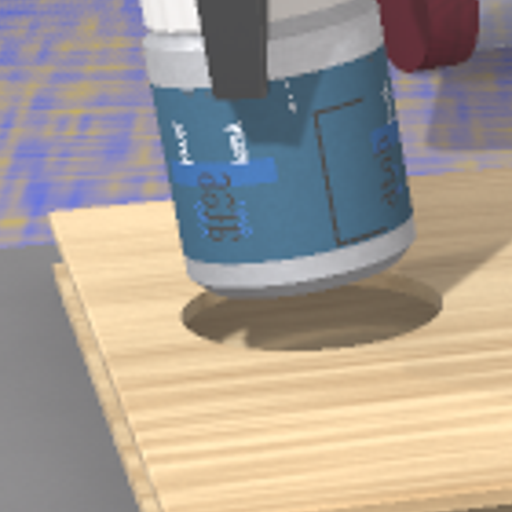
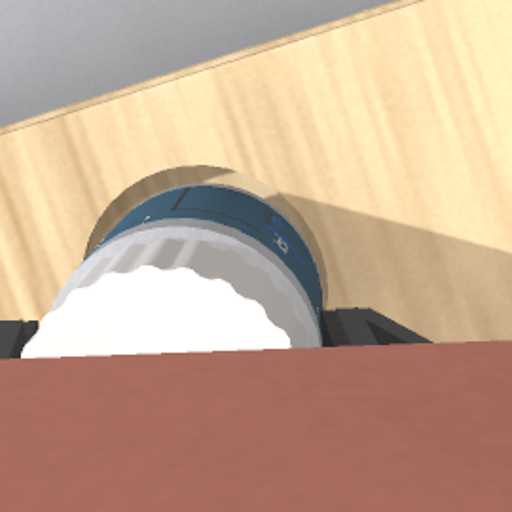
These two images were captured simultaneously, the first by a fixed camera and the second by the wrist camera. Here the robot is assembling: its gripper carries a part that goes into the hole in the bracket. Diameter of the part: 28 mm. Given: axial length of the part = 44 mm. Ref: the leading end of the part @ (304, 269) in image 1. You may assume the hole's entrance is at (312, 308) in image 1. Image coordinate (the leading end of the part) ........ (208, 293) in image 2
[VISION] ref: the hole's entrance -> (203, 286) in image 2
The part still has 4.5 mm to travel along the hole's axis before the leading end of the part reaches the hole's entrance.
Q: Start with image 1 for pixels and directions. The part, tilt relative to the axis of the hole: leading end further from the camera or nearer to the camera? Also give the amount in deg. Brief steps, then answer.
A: Leading end at (304, 269)
20 mm back along its center line: (275, 107)
If it were straight, that would be at (294, 107)
The difference has a component of 2.6 px further from the camera
At about 2.12 px/mm, that's 2.6 / 2.12 = 1.2 mm
Its rear end leans asin(1.2 / 20) = 3° that way, so its leading end points nearer to the camera
Final answer: 3 deg nearer

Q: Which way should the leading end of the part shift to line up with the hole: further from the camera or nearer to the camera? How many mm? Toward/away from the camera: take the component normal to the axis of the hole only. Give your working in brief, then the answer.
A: Image 1: leading end at (304, 269), hole at (312, 308)
Image 2: leading end at (208, 293), hole at (203, 286)
Let g be the gap along the axis, d the offset away from image 1's camera, and s the offset to the right in image 1
s ≈ -0.6 mm
In image 1 it looks 4.8 mm out along the axis: 0.95 g + 0.31 d = 4.8
In image 2 it looks 0.9 mm across the axis (right is positive): 0.87 d + 0.5 s = 0.9
Solving: g = 4.6 mm, d = 1.4 mm
Final answer: 1.4 mm nearer

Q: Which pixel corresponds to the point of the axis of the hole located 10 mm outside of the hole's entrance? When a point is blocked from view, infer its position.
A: (307, 228)

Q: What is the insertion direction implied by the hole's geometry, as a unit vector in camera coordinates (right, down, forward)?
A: [0.03, 0.93, 0.38]

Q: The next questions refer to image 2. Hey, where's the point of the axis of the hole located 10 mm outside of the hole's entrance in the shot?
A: (191, 316)

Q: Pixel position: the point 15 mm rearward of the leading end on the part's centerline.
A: (195, 326)

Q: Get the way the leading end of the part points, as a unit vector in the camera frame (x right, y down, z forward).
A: [0.11, -0.01, 0.99]

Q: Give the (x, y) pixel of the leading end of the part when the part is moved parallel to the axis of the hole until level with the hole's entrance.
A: (213, 280)

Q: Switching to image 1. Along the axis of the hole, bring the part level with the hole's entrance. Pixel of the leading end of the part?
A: (306, 305)
